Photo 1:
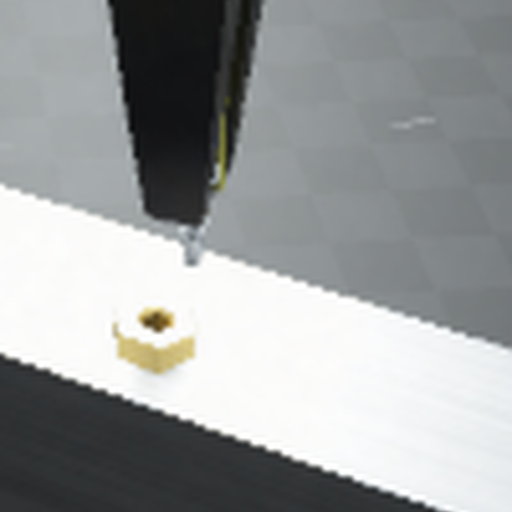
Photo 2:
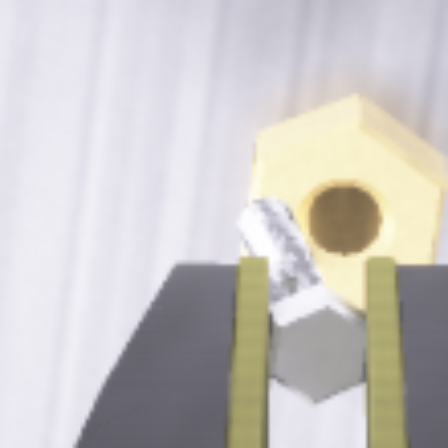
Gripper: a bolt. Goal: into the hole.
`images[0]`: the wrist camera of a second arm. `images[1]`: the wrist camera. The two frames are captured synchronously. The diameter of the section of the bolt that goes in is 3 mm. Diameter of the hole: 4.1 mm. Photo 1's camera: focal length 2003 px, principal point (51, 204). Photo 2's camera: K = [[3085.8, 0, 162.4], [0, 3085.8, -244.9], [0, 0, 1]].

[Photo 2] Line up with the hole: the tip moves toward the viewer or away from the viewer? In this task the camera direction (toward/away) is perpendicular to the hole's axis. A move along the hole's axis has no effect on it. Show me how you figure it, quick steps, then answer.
Photo 2: tip at (266, 222), hole at (344, 224)
Photo 1: tip at (191, 260), hole at (156, 319)
Let g be the gap along the axis, d the offset away from photo 2's camera, and s the offset to the right in photo 2
s ≈ -4.2 mm
In photo 2 it looks -0.2 mm out along the axis: 0.38 g + 0.93 d + 0.03 s = -0.2
In photo 1 it looks 7.8 mm out along the axis: 0.78 g + 0.17 d - 0.6 s = 7.8
Solving: g = 7.5 mm, d = -3.1 mm
Final answer: away

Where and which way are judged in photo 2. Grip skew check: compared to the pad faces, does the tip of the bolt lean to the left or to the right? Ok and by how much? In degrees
left, 9 degrees

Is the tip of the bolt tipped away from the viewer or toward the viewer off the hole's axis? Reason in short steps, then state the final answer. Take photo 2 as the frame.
Tip at (266, 222)
10 mm back along its center line: (295, 293)
If it were straight, that would be at (262, 301)
The difference has a component of 7.3 px toward the viewer
At about 19.18 px/mm, that's 7.3 / 19.18 = 0.4 mm
Its back end leans asin(0.4 / 10) = 2° that way, so its tip points away from the viewer
Final answer: away

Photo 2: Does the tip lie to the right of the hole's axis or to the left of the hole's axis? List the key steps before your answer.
Tip at (266, 222), hole at (344, 224)
Gap along the axis ≈ 7.5 mm
Pushed straight in, it lands at (268, 170)
Its miss has a component of 76.9 px to the left
Scale that way ≈ 18.5 px/mm
Offset = 76.9 / 18.5 = 4.2 mm
Final answer: left

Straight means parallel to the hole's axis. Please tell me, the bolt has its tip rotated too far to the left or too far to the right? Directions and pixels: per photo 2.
Too far to the left.
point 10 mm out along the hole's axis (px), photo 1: (160, 257)
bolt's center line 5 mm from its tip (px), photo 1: (193, 233)
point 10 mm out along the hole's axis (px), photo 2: (346, 299)
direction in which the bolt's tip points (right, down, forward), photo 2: [-0.11, -0.20, 0.97]
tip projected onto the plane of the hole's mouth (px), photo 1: (188, 306)

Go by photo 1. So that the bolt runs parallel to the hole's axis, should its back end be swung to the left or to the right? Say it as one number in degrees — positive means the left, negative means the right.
0

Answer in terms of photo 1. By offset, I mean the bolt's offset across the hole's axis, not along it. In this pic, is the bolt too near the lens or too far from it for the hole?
Too far
